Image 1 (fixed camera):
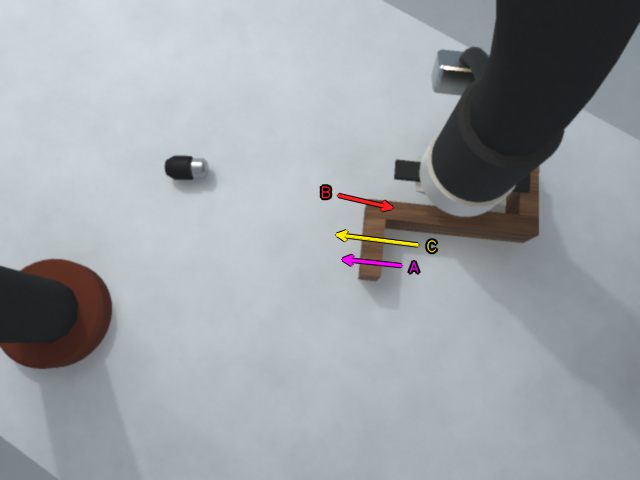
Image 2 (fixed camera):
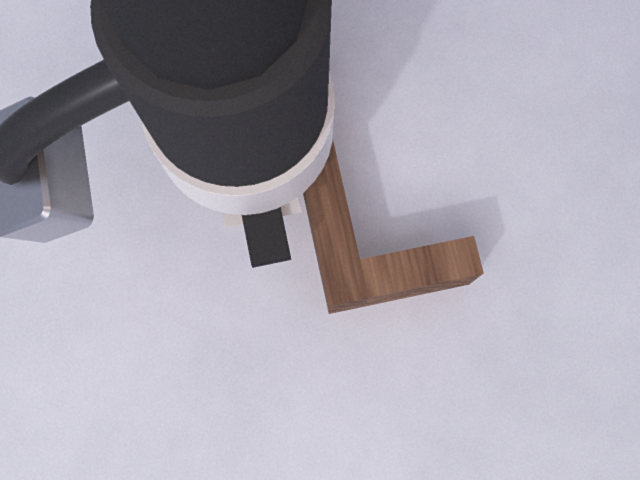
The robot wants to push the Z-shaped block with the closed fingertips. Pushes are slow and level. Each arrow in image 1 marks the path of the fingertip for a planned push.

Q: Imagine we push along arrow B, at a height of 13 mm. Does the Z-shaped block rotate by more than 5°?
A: No

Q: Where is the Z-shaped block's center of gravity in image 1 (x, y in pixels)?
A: (447, 221)
